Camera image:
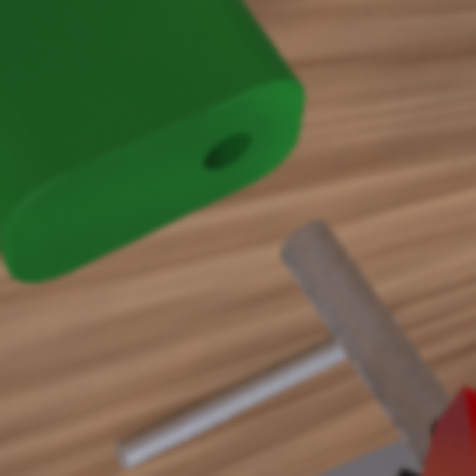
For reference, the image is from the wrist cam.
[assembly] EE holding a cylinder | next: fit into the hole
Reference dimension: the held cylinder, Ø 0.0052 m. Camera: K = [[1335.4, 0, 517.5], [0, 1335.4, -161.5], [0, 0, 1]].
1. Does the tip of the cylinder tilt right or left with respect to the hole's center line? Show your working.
Tip at (303, 240)
20 mm back along its center line: (426, 416)
If it were straight, that would be at (421, 422)
The difference has a component of 6.9 px right
At about 12.26 px/mm, that's 6.9 / 12.26 = 0.6 mm
Its tail end leans asin(0.6 / 20) = 2° that way, so its tip points left
Answer: Left
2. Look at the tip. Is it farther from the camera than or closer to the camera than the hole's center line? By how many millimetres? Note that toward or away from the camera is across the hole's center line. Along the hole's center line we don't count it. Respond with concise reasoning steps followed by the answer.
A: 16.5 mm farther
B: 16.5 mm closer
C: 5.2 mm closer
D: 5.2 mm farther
Tip at (303, 240), hole at (228, 151)
Gap along the axis ≈ 14.9 mm
Pushed straight in, it lands at (227, 122)
Its miss has a component of 24.7 px closer to the camera
Scale that way ≈ 4.77 px/mm
Offset = 24.7 / 4.77 = 5.2 mm
Answer: C
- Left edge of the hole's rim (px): (204, 167)
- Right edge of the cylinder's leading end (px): (326, 222)
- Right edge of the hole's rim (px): (251, 136)
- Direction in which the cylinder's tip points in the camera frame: [-0.61, -0.60, 0.53]
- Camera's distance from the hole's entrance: 14.3 cm
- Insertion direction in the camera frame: [-0.59, -0.63, 0.51]
